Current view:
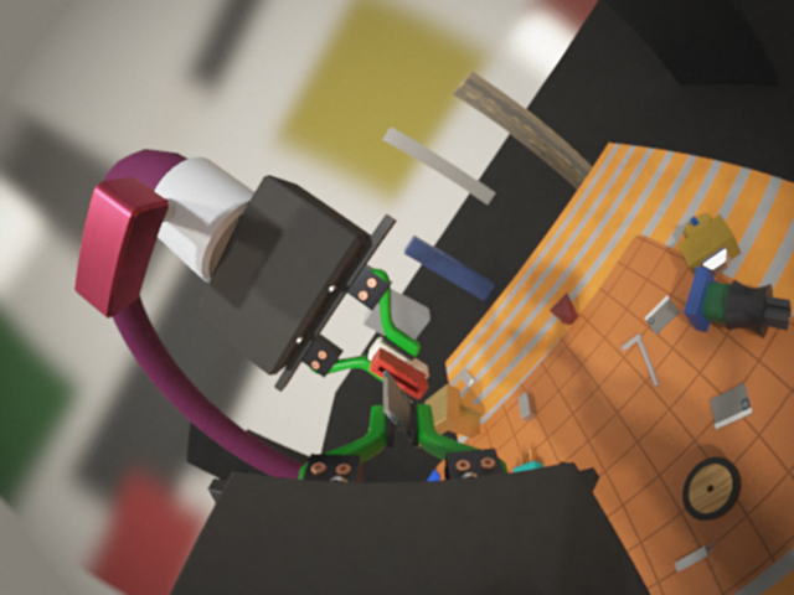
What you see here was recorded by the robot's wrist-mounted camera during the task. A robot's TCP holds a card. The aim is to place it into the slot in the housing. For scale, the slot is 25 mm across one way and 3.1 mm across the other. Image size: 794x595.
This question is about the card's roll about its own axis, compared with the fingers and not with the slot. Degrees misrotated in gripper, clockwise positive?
-31°
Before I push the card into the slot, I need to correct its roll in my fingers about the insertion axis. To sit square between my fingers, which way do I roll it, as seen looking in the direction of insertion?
Clockwise
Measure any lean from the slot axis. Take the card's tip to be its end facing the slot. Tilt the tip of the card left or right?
Right
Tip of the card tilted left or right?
Left
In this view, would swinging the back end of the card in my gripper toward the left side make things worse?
No
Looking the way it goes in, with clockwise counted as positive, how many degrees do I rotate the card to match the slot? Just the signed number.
-22
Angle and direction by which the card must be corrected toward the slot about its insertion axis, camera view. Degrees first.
22° counterclockwise
